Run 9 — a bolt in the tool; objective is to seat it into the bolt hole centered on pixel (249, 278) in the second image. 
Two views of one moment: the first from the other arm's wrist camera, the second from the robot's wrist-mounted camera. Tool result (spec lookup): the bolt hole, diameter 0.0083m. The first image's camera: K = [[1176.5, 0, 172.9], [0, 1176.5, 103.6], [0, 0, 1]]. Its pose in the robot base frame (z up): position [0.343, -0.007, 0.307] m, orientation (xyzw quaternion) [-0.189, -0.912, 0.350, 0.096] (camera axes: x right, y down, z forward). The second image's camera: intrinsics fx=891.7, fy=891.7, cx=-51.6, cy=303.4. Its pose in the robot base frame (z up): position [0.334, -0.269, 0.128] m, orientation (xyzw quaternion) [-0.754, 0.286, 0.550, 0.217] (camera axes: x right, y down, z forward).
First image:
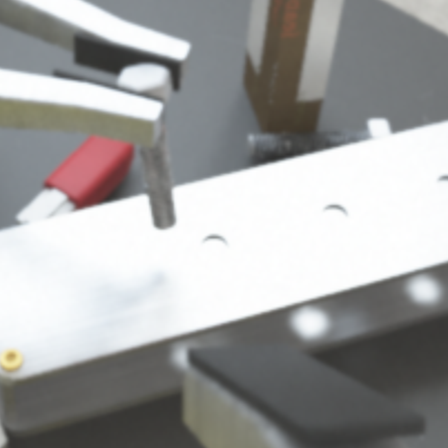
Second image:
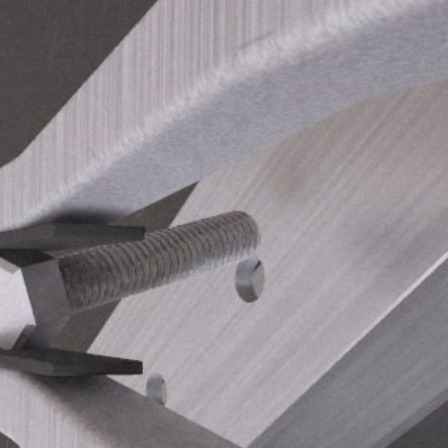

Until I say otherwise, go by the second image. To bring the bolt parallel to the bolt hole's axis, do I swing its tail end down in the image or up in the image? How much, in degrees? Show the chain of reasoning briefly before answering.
Leading end at [240, 235]
30 mm back along its center line: [96, 276]
If it were straight, that would be at [62, 227]
The difference has a component of 47.6 px down in the image
At about 7.14 px/mm, that's 47.6 / 7.14 = 6.7 mm
Its tail end leans asin(6.7 / 30) = 13° that way, so its leading end points up in the image
Answer: 13 degrees up
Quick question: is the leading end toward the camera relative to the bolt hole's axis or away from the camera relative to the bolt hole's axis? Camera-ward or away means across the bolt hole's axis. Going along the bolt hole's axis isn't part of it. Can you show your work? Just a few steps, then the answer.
The second image: leading end at [240, 235], bolt hole at [249, 278]
The first image: leading end at [164, 223], bolt hole at [215, 244]
Let g be the gap along the axis, d the offset away from the second image's camera, and s the offset downward in the second image
s ≈ -7.0 mm
In the second image it looks 1.5 mm out along the axis: 0.81 g + 0.59 d + 0.02 s = 1.5
In the first image it looks -14.5 mm across the axis (right is positive): 0.97 d + 0.26 s = -14.5
Solving: g = 11.5 mm, d = -13.1 mm
Answer: toward
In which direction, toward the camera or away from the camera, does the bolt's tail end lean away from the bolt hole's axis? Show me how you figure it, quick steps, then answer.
If it were straight, the bolt would be seen about 55° from end-on
It's seen about 40° from end-on
Its tail end leans 55 - 40 = 15° toward the camera, so its leading end points away from the camera
Answer: toward
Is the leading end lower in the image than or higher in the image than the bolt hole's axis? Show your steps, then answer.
Leading end at [240, 235], bolt hole at [249, 278]
Gap along the axis ≈ 11.6 mm
Pushed straight in, it lands at [303, 237]
Its miss has a component of 42.7 px up in the image
Scale that way ≈ 6.07 px/mm
Offset = 42.7 / 6.07 = 7.0 mm
Answer: higher
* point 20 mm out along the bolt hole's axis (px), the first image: [220, 201]
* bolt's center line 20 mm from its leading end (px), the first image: [155, 163]
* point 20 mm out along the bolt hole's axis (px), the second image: [146, 276]
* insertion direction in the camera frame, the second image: [0.95, 0.01, 0.30]
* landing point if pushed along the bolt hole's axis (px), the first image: [163, 248]
